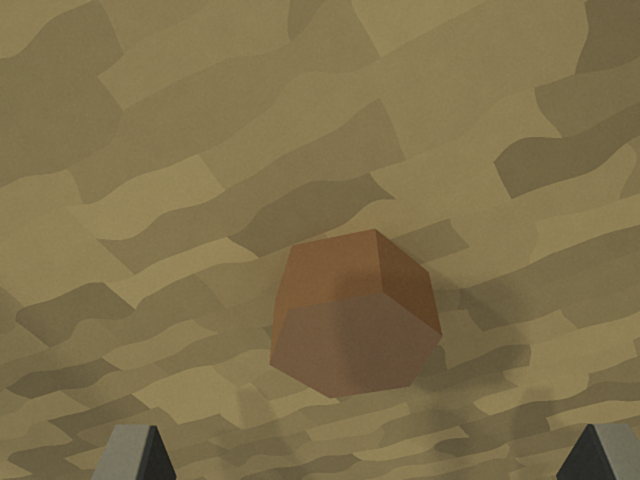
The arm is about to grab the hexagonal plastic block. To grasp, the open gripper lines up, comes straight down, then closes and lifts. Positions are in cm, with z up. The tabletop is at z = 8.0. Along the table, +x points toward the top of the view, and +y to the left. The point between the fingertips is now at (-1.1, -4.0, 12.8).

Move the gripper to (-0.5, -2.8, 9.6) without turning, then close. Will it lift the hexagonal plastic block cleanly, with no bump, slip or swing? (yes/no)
yes

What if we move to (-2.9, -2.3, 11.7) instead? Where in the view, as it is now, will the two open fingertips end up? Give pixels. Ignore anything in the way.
(123, 444) and (467, 443)

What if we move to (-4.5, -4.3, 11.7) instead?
(209, 474) and (530, 473)
